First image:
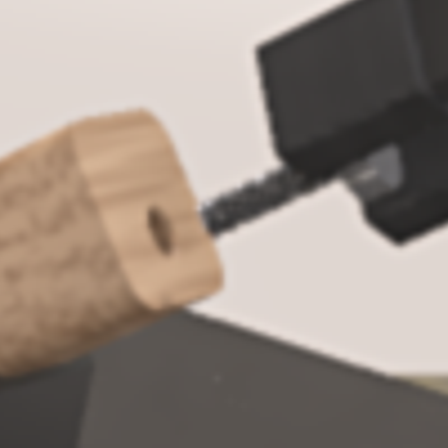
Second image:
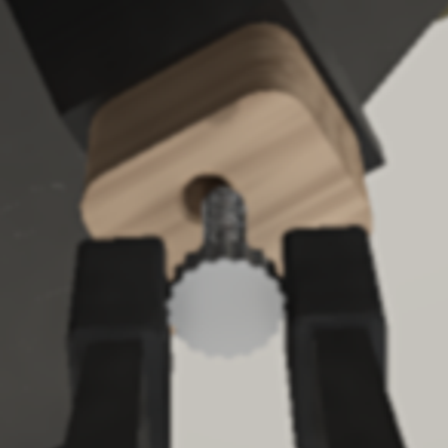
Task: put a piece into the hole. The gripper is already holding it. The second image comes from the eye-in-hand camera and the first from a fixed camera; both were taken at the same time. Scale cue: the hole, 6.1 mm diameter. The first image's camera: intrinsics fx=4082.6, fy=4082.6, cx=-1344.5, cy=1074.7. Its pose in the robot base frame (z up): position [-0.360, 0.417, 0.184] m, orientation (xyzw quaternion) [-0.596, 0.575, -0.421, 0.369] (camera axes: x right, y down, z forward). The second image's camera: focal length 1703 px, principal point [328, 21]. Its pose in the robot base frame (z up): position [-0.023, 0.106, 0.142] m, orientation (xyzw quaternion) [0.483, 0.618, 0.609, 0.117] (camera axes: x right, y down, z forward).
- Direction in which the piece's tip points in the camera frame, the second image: [-0.06, -0.39, 0.92]
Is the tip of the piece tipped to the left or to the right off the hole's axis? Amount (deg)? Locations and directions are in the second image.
1° right
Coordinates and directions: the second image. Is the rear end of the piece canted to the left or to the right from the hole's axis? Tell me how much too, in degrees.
1° left
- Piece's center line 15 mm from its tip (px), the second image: [225, 276]
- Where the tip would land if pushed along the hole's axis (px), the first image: [158, 244]
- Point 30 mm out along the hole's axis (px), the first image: [397, 122]
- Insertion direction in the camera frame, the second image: [-0.08, -0.38, 0.92]
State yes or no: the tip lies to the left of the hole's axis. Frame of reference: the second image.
No
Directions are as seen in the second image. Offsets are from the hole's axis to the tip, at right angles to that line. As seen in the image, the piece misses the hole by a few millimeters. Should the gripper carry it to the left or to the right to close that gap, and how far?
To the left, 1.9 mm
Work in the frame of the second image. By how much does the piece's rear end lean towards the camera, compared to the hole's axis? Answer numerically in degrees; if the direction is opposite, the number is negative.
-1
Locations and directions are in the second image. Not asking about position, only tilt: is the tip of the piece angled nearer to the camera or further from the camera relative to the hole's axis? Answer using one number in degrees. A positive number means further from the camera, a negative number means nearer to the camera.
-1
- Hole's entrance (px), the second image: [208, 198]
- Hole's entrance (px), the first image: [163, 232]
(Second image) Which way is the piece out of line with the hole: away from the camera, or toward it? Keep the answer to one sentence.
It is out of line toward the camera.
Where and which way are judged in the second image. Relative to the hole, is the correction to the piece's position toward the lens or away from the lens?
Away from the lens
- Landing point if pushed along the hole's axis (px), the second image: [223, 179]
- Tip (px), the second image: [224, 206]
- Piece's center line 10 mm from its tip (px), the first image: [285, 184]
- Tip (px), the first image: [207, 221]
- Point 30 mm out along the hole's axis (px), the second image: [212, 340]
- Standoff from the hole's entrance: 6.5 mm
